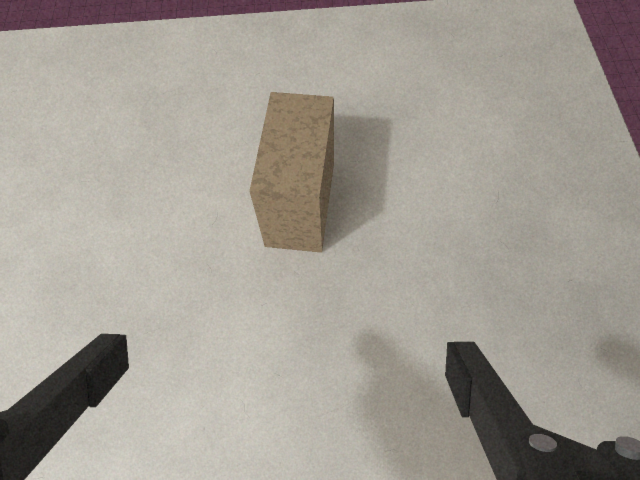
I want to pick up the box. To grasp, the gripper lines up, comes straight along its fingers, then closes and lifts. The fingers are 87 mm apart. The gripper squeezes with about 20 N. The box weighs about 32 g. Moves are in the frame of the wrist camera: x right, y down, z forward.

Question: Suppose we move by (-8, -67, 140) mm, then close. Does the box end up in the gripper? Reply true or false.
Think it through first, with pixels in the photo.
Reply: Open fingertips: (207, 172) and (368, 174)
Their height above the table: 38 mm
Way in: clear.
The fingers overlap it by 35 mm from their tips.
Width at the pads: 35 mm
Once gripped, the pads press on it about 5° from head-on.
Weight: about 32 g
Center of mass: (297, 175)
The pads can hold that.
Answer: true

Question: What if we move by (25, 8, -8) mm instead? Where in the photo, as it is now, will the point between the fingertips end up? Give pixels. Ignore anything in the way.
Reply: (378, 391)

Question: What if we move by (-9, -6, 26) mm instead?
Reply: (262, 320)

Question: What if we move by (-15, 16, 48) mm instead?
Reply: (253, 370)

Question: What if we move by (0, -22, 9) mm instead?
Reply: (287, 272)
